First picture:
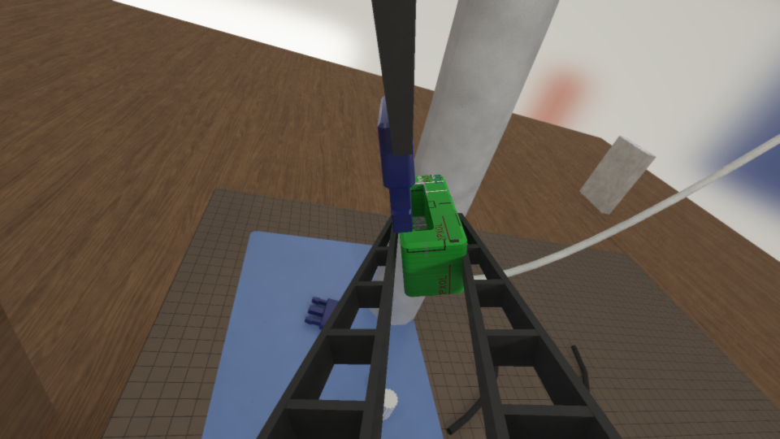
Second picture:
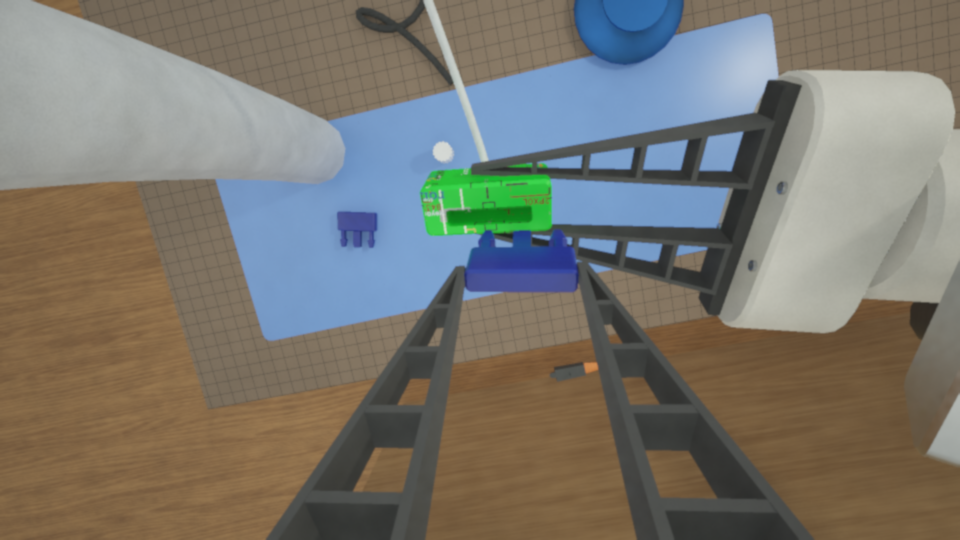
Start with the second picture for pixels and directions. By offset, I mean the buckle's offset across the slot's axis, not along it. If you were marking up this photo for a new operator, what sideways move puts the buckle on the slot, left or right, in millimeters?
Left, 15 mm
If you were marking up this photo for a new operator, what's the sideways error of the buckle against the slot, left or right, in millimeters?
Right, 15 mm
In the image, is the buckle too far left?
No
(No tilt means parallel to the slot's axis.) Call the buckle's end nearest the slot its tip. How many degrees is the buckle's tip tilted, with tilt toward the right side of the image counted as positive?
2°
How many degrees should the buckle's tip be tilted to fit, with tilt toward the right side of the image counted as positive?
-2°
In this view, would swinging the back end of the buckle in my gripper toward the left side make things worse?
Yes
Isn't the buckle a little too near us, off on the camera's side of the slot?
No
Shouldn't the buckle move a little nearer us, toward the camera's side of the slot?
Yes
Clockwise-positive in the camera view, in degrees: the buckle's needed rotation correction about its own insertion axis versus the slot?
-2°
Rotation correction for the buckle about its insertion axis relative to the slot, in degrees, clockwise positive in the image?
-2
